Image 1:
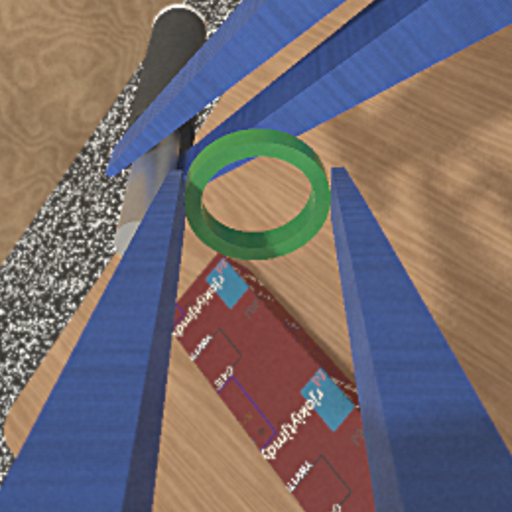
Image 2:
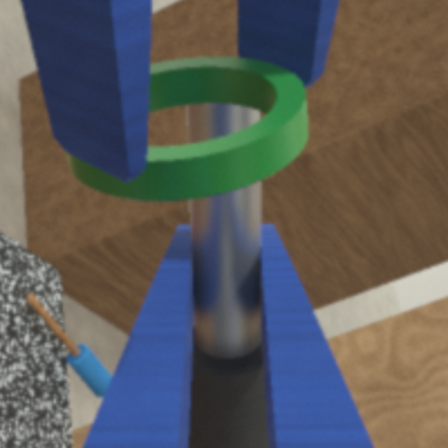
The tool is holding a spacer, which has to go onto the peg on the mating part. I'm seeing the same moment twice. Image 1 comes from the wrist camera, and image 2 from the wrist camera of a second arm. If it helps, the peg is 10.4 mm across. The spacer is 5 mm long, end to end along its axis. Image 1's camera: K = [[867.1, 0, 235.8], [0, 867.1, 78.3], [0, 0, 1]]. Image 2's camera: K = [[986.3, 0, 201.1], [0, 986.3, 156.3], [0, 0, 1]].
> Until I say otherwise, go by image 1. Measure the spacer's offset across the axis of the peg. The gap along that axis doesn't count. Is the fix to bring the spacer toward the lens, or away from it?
Away from the lens, 18.1 mm.
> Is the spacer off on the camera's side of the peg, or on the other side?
the camera's side
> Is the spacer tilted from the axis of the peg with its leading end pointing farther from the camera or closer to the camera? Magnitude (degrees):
closer, 4 deg
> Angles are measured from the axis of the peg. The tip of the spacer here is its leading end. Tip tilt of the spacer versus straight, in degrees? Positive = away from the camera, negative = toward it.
-4°
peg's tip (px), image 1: [140, 242]
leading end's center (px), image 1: [256, 188]
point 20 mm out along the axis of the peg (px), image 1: [127, 309]
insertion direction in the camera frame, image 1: [0.01, -0.43, 0.90]
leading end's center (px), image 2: [187, 142]
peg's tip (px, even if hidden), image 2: [222, 83]
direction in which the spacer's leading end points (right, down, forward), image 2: [0.12, 0.89, 0.45]
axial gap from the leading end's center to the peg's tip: 4.6 mm
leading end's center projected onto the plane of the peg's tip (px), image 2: [189, 178]
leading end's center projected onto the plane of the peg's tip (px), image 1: [255, 175]
